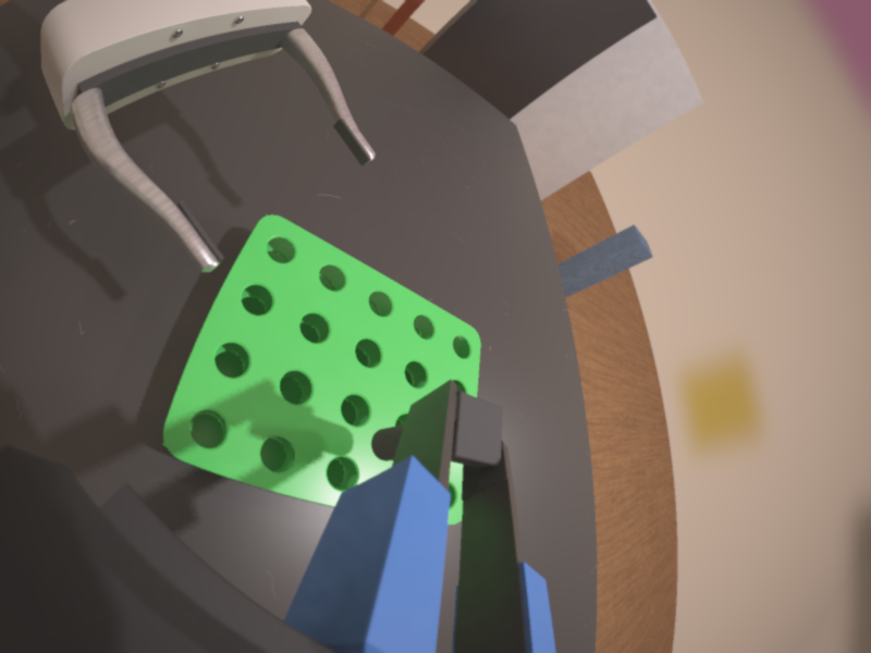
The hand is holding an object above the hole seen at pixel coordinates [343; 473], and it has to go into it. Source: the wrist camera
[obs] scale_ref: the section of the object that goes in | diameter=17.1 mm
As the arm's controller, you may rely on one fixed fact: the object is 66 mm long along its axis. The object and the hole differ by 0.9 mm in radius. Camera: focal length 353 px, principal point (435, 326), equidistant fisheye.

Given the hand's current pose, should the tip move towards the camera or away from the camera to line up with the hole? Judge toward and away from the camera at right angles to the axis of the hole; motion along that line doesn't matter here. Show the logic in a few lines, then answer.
Tip at (385, 444), hole at (343, 473)
Gap along the axis ≈ 25.9 mm
Pushed straight in, it lands at (361, 447)
Its miss has a component of 20.5 px away from the camera
Scale that way ≈ 1.59 px/mm
Offset = 20.5 / 1.59 = 12.9 mm
Answer: towards

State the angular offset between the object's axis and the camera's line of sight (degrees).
32°

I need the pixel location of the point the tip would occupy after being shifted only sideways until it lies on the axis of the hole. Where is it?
(365, 474)

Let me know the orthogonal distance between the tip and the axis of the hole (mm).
19.2 mm
